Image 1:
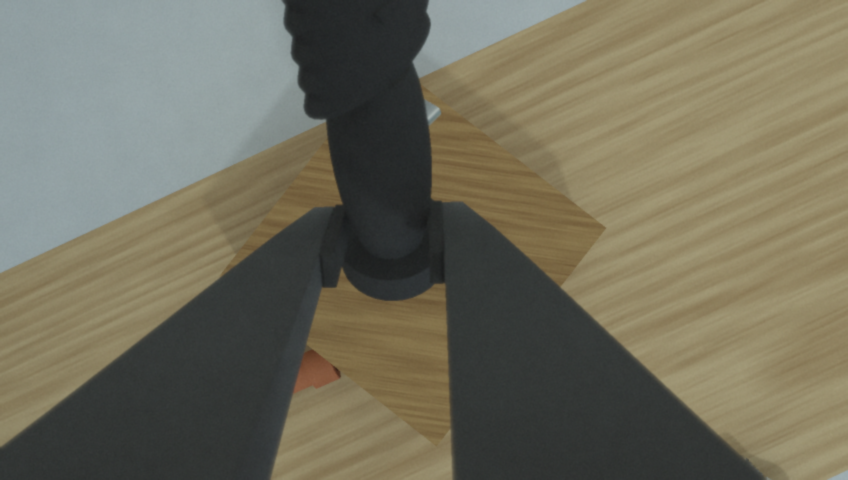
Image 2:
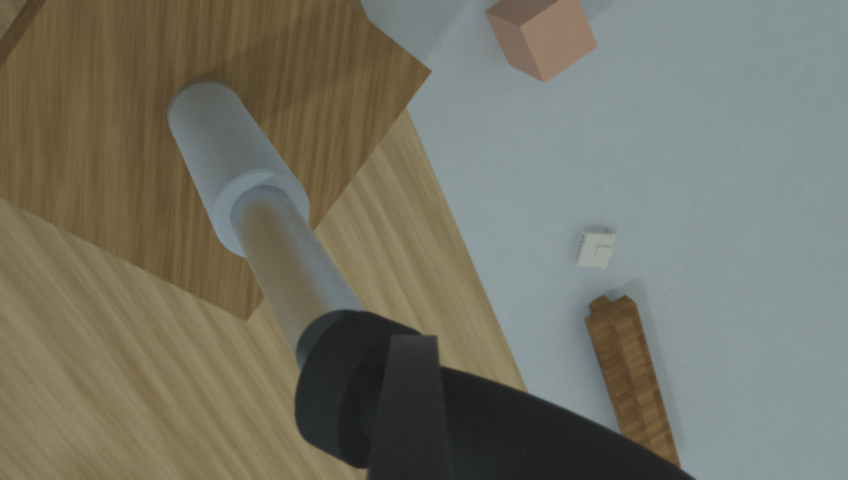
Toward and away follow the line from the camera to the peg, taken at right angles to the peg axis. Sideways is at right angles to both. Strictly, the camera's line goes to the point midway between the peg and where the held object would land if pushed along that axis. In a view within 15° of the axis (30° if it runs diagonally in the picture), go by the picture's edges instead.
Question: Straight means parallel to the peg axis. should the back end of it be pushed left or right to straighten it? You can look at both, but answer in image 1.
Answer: right
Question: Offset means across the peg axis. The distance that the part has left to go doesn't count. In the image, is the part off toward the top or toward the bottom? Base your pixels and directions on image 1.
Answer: Bottom
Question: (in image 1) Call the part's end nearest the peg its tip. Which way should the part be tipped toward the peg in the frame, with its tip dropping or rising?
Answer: rising
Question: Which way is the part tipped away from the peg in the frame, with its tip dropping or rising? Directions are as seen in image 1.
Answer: dropping
